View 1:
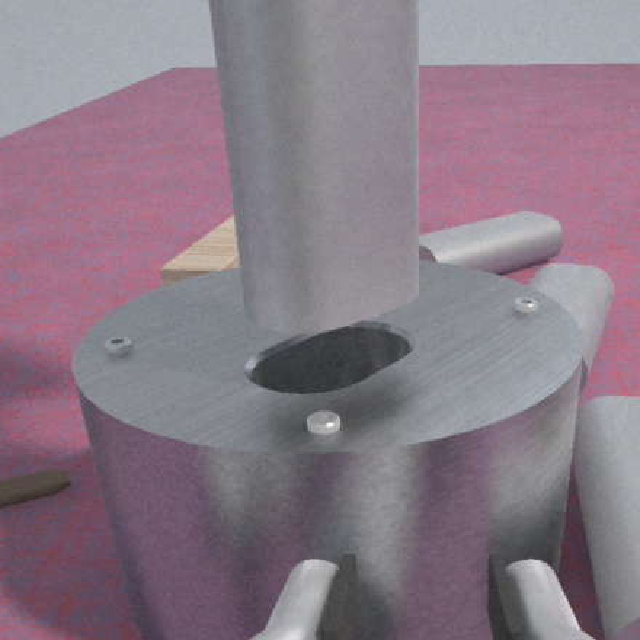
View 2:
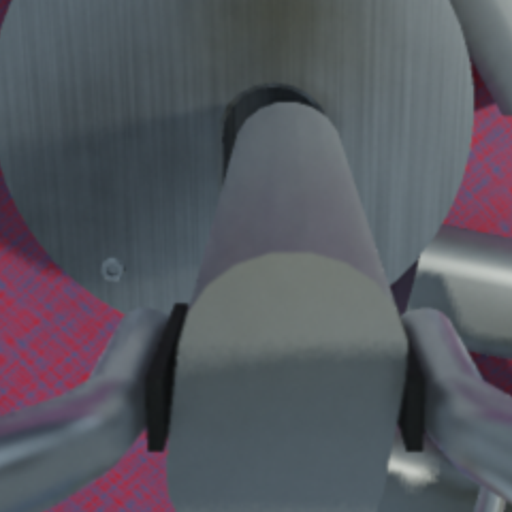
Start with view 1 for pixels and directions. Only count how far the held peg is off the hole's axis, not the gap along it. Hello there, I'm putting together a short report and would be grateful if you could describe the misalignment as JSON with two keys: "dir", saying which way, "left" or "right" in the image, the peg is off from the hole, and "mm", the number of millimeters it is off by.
{"dir": "right", "mm": 0.8}

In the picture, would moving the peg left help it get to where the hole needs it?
Yes

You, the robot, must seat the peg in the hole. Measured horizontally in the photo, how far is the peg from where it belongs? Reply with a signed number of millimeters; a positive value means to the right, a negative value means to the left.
+0.8 mm

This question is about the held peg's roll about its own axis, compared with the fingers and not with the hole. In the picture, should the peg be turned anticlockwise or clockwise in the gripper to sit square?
anticlockwise

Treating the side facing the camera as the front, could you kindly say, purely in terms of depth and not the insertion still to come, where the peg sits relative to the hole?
In front of it

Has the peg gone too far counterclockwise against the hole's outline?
No

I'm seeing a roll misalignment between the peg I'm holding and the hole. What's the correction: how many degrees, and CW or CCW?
7.7° CCW
